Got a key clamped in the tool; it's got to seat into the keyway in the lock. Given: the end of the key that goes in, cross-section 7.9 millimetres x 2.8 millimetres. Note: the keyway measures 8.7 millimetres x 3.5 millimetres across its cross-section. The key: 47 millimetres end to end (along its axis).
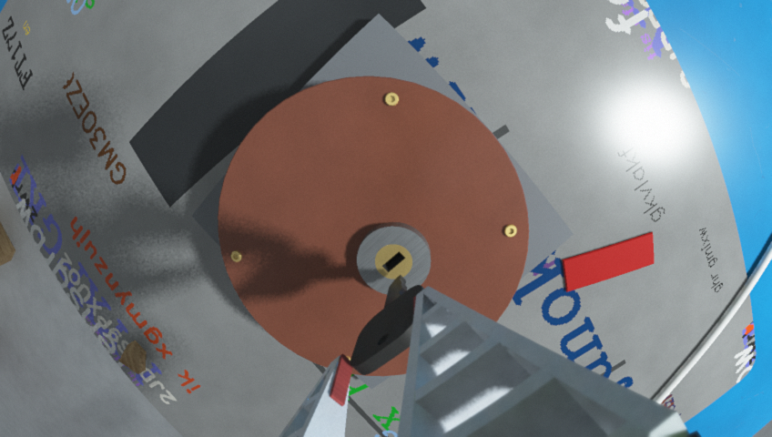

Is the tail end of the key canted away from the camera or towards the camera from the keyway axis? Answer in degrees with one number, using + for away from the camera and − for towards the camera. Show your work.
If it were straight, the key would be seen about 24° from end-on
It's seen about 25° from end-on
Its tail end leans 25 - 24 = 1° away from the camera, so its leading end points towards the camera
Answer: 1
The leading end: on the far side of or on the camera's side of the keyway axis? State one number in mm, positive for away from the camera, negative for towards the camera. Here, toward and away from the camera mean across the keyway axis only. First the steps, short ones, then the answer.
Leading end at (400, 279), keyway at (393, 262)
Gap along the axis ≈ 7.1 mm
Pushed straight in, it lands at (401, 271)
Its miss has a component of 8.3 px away from the camera
Scale that way ≈ 2.49 px/mm
Offset = 8.3 / 2.49 = 3.3 mm
Answer: 3.3
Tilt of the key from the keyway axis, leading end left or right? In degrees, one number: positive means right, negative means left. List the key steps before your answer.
Leading end at (400, 279)
30 mm back along its center line: (392, 322)
If it were straight, that would be at (395, 321)
The difference has a component of 3.1 px left
At about 3.49 px/mm, that's 3.1 / 3.49 = 0.9 mm
Its tail end leans asin(0.9 / 30) = 2° that way, so its leading end points right
Answer: 2
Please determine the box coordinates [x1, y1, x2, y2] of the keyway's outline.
[381, 251, 405, 272]
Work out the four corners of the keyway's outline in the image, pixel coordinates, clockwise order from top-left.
(381, 265), (399, 251), (405, 258), (388, 272)
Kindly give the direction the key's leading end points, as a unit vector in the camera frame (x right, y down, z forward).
[0.11, -0.27, 0.96]
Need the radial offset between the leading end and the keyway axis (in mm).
4.8 mm
